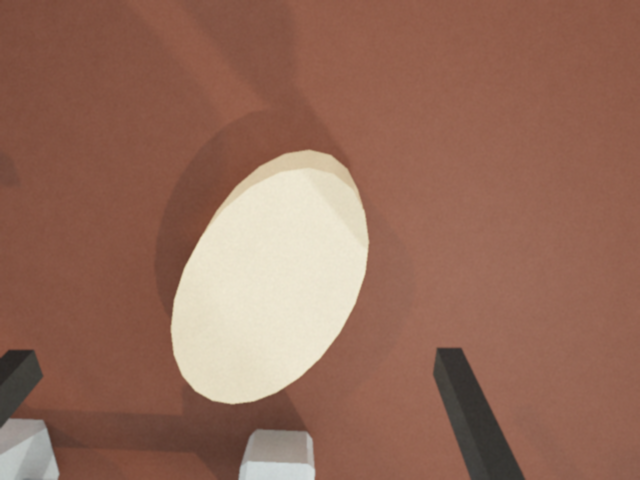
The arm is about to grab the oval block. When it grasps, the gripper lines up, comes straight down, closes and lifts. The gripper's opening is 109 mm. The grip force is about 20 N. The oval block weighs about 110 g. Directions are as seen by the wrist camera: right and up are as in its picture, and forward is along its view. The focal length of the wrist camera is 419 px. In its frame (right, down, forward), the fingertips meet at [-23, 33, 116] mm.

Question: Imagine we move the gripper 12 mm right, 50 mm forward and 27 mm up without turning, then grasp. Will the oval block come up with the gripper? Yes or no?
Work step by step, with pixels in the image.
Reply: Open fingertips: [155, 257] and [430, 257]
Their height above the table: 5 mm
Way in: clear.
The fingers overlap it by 20 mm from their tips.
Width at the pads: 66 mm
Once gripped, the pads press on it about 15° from head-on.
Weight: about 110 g
Center of mass: [268, 284], 9 mm horizontally from the middle of where it's gripped
The pads can hold that.
Answer: Yes

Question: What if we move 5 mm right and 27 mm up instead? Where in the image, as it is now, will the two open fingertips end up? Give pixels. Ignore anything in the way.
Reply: [60, 264] and [453, 263]
